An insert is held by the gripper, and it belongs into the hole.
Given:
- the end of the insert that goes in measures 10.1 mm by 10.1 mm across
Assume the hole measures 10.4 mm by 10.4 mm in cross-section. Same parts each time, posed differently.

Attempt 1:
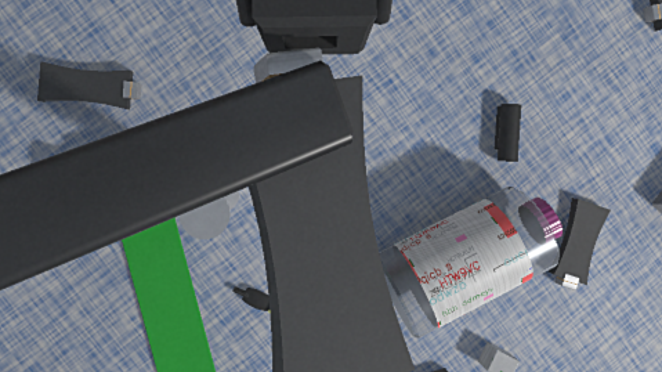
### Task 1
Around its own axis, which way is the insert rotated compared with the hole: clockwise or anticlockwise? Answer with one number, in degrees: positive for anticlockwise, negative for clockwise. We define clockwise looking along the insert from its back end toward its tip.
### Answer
-19.2
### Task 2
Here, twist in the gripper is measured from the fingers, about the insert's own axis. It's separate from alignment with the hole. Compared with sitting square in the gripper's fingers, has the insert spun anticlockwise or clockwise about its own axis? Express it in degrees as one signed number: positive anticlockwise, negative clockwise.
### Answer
-0.3
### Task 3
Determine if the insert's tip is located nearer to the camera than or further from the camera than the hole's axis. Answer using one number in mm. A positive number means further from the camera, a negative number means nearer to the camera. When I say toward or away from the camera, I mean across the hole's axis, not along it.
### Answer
-5.9
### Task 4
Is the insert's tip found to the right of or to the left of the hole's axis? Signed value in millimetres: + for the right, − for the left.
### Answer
-4.8
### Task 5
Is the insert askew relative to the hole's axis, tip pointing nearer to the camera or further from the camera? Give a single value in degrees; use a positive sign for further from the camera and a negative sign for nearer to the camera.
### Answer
-1.0
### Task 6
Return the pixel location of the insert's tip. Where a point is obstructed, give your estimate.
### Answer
(285, 56)
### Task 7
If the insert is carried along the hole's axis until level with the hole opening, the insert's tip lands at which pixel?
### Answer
(285, 35)
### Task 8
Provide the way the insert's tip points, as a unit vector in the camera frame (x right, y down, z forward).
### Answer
[-0.18, -0.98, 0.00]

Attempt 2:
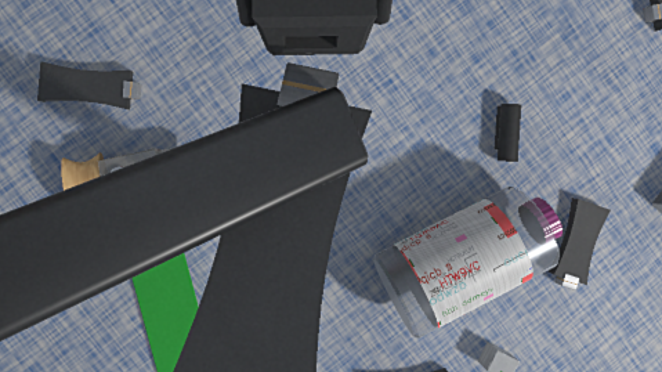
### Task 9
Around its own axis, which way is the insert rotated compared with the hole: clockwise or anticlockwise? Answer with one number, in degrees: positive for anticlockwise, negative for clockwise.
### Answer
-1.4
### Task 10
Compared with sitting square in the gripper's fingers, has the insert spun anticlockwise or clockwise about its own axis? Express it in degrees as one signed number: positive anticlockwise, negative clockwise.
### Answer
25.1
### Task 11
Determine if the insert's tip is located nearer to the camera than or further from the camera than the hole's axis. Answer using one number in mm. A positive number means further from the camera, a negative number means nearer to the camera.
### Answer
2.1
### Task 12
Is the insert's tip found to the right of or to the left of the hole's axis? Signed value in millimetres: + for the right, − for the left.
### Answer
0.2
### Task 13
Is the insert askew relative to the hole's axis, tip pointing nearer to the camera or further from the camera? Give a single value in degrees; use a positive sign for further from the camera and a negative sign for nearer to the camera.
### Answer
12.1
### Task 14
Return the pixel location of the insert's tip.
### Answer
(312, 76)
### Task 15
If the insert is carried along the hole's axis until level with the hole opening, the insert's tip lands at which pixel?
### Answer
(311, 45)
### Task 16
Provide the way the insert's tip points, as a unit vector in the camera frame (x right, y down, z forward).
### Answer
[0.20, -0.95, 0.23]

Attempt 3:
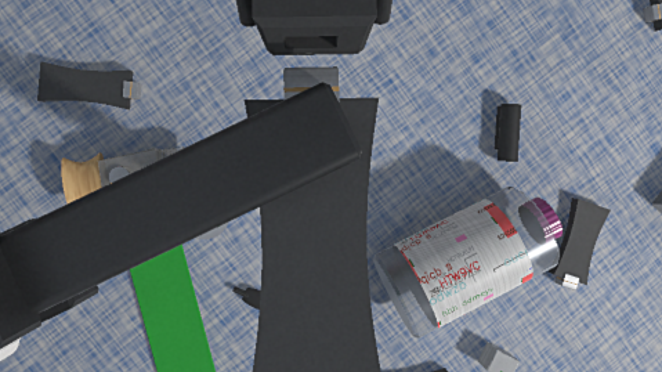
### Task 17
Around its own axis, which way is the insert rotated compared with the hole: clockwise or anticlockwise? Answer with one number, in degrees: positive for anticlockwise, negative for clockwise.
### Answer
0.0
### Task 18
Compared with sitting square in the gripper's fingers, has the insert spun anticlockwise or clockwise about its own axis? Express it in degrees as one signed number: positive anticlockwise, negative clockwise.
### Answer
0.0
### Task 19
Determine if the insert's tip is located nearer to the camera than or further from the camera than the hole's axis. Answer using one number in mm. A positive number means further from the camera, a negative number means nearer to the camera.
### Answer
0.0
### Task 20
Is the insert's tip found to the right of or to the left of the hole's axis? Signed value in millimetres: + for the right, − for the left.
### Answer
0.0
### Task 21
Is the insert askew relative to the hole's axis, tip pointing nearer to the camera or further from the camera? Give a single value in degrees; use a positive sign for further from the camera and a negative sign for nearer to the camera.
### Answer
0.0
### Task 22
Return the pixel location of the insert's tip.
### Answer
(311, 71)
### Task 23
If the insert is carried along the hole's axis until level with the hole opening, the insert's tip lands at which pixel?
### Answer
(310, 42)
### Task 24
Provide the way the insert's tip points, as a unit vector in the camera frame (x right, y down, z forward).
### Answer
[-0.02, -1.00, 0.02]
